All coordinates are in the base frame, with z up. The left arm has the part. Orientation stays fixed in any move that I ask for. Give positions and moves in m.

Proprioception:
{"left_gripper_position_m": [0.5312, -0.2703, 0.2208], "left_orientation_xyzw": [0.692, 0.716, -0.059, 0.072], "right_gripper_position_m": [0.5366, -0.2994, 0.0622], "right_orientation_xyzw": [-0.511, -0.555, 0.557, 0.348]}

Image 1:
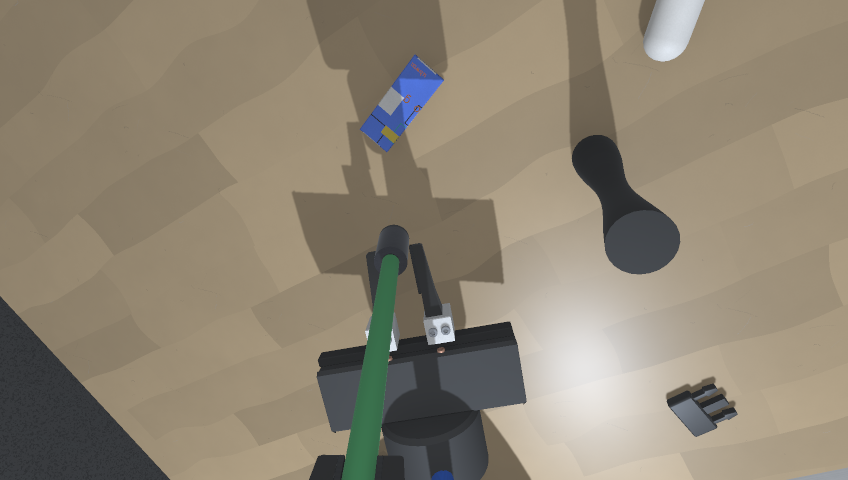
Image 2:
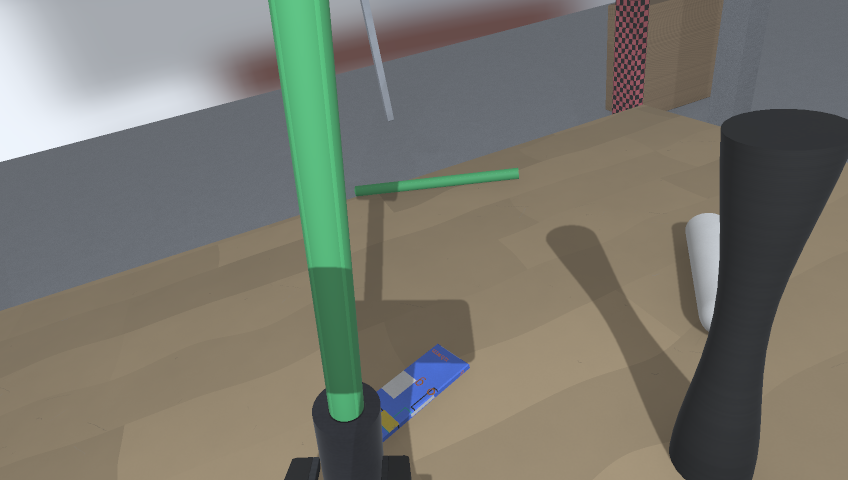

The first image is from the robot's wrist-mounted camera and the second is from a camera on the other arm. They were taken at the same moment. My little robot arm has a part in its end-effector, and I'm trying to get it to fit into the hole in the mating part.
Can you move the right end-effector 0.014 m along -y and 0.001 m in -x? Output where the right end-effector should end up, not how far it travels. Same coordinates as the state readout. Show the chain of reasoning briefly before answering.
Now at [0.5366, -0.2994, 0.0622]
Move by [-0.0010, -0.0140, 0.0000]
x: 0.5366 - 0.0010 = 0.5356
y: -0.2994 - 0.0140 = -0.3134
z: 0.0622 + 0.0000 = 0.0622
=> [0.5356, -0.3134, 0.0622]
